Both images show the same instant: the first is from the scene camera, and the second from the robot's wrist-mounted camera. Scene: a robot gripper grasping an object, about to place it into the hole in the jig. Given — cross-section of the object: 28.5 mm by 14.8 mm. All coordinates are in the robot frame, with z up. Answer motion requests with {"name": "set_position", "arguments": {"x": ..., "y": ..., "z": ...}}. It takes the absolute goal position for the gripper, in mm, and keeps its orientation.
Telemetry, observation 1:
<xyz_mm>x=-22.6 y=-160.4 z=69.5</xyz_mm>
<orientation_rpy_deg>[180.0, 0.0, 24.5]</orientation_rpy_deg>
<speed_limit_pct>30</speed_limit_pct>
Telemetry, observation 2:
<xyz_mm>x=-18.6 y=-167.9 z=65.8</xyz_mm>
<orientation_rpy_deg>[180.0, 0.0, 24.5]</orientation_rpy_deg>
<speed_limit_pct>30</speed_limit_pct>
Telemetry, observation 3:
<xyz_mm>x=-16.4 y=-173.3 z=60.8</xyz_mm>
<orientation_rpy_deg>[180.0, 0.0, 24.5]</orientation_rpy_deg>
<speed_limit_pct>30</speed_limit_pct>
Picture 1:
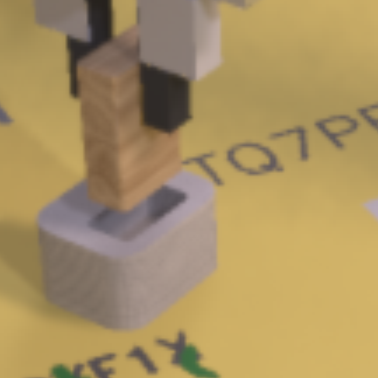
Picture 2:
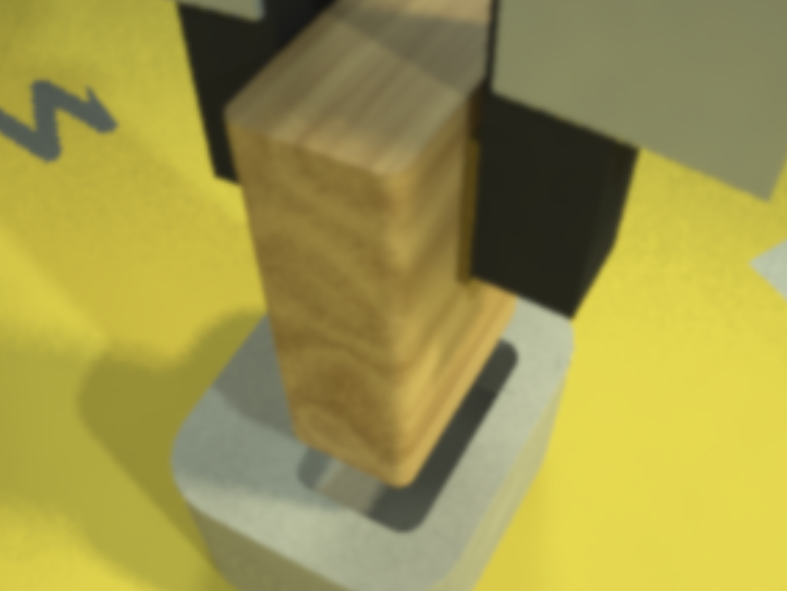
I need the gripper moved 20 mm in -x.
{"name": "set_position", "arguments": {"x": -36.4, "y": -173.3, "z": 60.8}}
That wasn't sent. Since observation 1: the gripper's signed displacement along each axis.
x=6.2 y=-12.9 z=-8.7
